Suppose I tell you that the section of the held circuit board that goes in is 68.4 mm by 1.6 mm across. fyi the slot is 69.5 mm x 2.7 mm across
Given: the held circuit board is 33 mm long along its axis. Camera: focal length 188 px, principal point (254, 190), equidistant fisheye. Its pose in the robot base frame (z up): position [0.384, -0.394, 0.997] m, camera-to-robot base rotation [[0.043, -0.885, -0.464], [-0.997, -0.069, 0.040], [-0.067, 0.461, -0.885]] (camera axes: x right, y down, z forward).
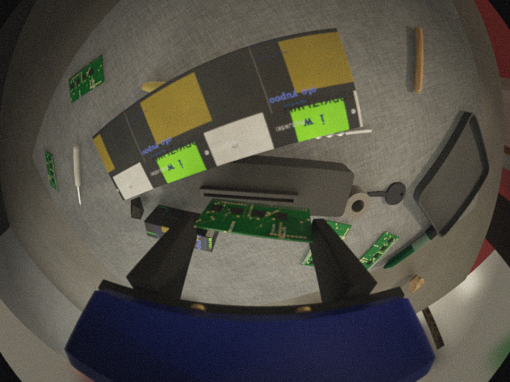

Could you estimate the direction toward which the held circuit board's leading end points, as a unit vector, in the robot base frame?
[0.01, -0.11, -0.99]

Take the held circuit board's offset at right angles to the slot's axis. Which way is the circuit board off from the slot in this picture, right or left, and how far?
Right, 9.1 mm

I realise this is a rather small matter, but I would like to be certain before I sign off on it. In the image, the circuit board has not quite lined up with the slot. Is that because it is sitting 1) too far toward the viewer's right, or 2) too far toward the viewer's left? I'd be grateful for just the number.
1

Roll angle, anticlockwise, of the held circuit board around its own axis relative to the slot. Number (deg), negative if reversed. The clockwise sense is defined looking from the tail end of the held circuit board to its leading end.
1

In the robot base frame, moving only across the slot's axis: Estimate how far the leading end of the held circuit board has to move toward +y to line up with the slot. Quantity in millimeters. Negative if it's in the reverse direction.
9.4

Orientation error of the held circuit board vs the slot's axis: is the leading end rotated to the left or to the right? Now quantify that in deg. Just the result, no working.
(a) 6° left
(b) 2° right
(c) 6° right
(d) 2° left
c

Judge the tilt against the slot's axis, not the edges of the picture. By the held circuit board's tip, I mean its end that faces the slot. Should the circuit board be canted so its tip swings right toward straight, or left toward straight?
Left

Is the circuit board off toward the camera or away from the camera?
toward the camera

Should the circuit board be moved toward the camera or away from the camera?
away from the camera

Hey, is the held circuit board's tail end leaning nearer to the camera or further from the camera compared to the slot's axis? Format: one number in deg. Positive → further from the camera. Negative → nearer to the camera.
1

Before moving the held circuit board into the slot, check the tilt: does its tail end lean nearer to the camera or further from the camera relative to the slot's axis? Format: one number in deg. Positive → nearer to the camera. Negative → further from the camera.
-1

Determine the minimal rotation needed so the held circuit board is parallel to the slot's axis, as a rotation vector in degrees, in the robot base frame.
[6, 1, 0]

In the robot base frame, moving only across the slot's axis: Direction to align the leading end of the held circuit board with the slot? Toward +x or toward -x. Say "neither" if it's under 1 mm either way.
-x
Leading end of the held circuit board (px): (259, 204)
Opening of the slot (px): (247, 197)
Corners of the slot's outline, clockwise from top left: (203, 193), (293, 199), (293, 202), (204, 196)
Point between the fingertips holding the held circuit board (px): (252, 229)
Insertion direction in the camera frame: [0.07, -0.46, 0.88]
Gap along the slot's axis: 12.1 mm
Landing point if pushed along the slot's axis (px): (260, 195)
